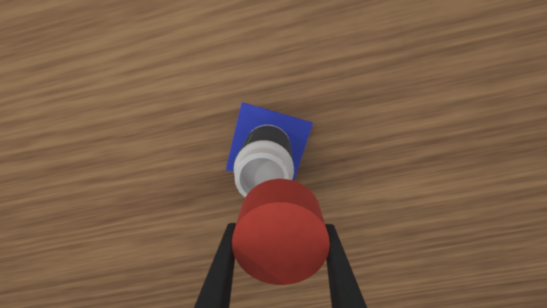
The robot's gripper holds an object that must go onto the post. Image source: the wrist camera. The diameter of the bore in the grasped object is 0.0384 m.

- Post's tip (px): [262, 179]
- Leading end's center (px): [280, 215]
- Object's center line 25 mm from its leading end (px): [280, 245]
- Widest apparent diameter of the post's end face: 53 px
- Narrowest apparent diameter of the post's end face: 49 px
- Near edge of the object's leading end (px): [284, 178]
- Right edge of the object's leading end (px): [320, 218]
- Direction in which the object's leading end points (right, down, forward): [0.03, -0.30, 0.95]
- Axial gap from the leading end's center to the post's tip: 36.1 mm
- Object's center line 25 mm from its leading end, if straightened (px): [280, 245]
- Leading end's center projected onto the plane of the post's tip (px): [280, 186]

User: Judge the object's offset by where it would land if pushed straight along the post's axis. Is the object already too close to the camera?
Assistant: No

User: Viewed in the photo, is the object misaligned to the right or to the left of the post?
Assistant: Right
